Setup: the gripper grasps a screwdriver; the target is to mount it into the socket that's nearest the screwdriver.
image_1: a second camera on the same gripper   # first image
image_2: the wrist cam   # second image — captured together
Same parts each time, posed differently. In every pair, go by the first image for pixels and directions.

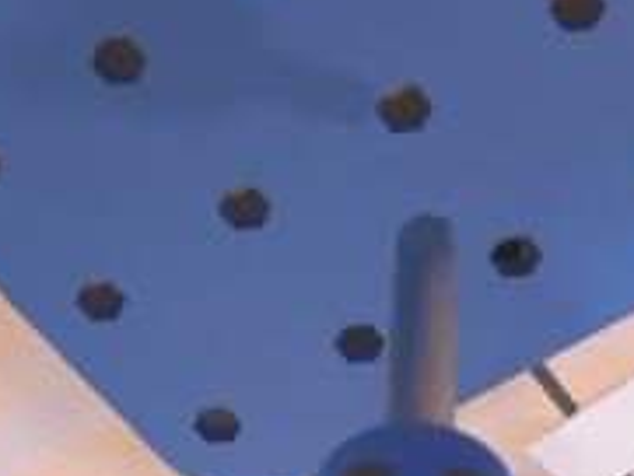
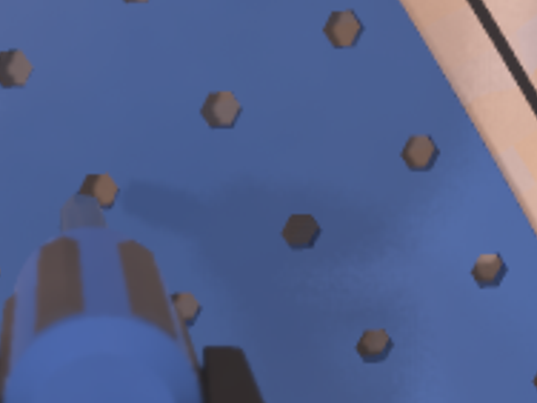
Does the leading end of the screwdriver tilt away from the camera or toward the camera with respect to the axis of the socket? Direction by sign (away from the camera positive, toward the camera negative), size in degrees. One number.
0
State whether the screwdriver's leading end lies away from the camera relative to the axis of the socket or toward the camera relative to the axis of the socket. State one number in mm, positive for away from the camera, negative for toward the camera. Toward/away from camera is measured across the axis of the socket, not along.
3
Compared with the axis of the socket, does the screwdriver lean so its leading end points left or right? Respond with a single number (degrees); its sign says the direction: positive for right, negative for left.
1
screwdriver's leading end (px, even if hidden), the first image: (427,236)
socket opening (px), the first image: (404,109)

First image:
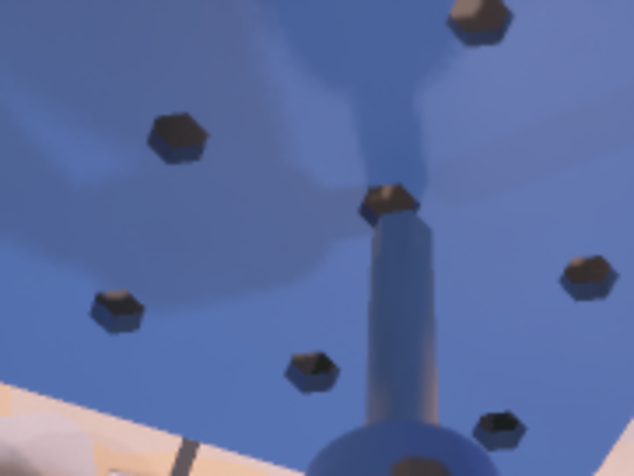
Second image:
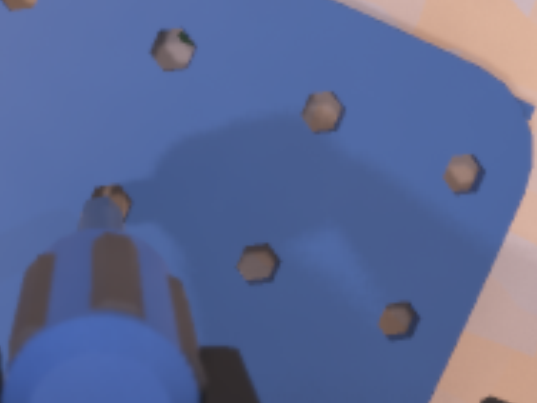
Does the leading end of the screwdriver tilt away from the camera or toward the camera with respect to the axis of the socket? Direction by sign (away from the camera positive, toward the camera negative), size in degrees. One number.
3
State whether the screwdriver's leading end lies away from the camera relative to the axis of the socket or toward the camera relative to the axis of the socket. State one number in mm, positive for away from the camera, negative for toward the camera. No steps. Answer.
-1
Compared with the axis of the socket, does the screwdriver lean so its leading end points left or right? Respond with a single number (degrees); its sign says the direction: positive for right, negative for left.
-1
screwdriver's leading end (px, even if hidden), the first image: (401,232)
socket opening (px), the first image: (389,208)

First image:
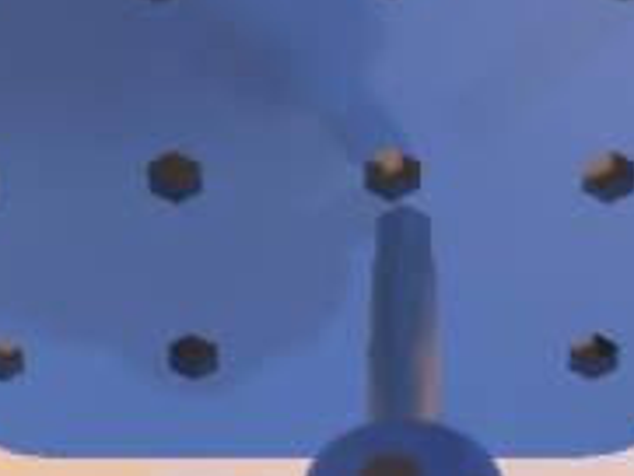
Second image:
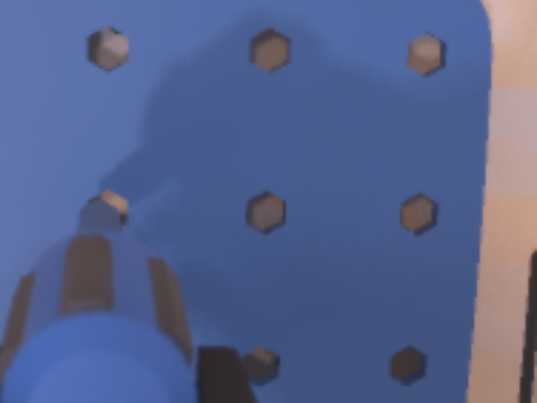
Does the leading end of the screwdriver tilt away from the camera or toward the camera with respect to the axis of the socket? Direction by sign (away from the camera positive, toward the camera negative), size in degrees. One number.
0
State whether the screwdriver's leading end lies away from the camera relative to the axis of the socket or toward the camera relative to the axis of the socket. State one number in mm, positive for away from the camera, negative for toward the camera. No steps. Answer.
1
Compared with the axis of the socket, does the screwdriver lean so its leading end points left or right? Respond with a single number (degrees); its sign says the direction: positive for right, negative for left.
0
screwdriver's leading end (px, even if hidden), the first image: (403,228)
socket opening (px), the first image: (392,175)

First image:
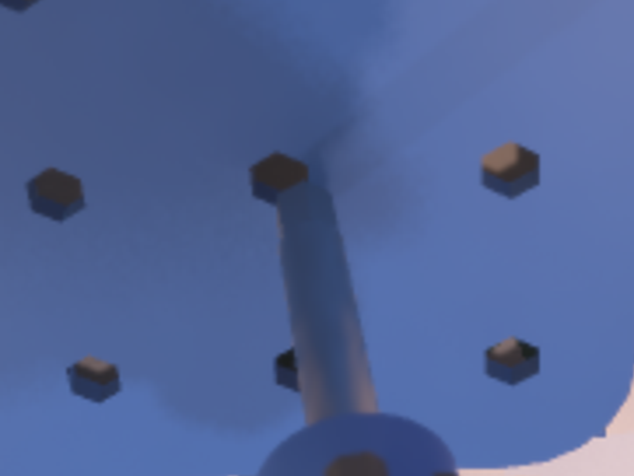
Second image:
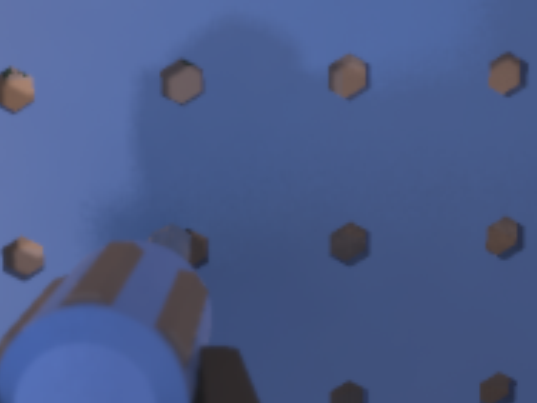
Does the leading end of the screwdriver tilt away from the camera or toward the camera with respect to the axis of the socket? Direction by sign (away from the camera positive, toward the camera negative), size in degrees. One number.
-2
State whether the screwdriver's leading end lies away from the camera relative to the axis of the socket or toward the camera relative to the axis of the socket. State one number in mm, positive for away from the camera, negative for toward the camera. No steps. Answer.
1
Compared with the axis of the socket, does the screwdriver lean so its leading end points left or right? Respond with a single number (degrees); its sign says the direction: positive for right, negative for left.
-9
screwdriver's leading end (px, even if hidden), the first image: (303,204)
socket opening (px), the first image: (279,180)
